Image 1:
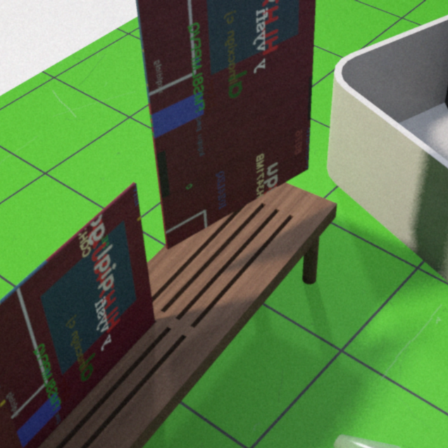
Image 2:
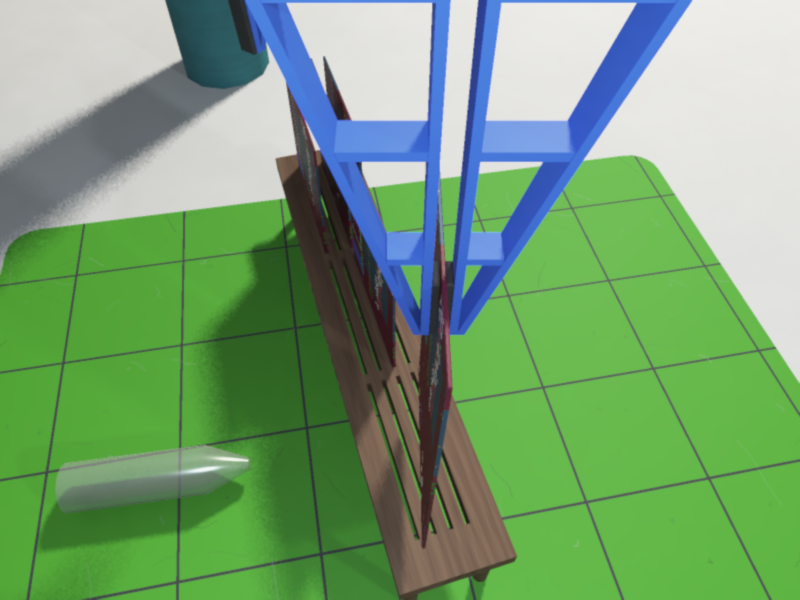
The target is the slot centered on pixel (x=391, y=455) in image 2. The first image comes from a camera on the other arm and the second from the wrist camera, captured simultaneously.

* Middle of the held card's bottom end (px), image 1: (240, 207)
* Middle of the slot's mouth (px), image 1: (245, 267)
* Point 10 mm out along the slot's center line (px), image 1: (244, 244)
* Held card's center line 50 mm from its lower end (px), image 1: (235, 60)
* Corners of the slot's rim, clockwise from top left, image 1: (288, 216), (292, 217), (196, 326), (191, 323)
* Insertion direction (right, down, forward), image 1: [0.00, 0.69, 0.73]
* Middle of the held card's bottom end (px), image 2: (421, 453)
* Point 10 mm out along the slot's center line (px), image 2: (390, 441)
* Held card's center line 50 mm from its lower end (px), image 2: (431, 363)
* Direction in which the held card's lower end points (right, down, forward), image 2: [-0.02, 0.61, 0.79]
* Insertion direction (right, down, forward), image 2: [-0.01, 0.61, 0.79]
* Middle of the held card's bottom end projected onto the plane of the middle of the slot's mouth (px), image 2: (419, 473)
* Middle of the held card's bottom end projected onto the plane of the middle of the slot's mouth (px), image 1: (241, 242)
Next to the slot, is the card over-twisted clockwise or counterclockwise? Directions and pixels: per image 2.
clockwise
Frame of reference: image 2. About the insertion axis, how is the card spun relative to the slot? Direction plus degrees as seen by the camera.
CW 17°
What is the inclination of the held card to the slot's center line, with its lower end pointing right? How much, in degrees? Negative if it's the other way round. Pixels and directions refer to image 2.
-1
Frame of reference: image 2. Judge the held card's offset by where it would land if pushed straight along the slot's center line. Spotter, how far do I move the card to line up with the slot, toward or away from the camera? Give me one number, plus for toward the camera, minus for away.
-5.6 mm
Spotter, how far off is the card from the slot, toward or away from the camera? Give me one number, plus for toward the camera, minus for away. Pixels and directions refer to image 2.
+5.6 mm
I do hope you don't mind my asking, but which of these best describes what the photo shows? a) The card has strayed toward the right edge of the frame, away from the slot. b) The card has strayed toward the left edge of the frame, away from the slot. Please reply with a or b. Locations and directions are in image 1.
b
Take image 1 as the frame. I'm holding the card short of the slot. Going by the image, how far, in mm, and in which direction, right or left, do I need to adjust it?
1.1 mm, right
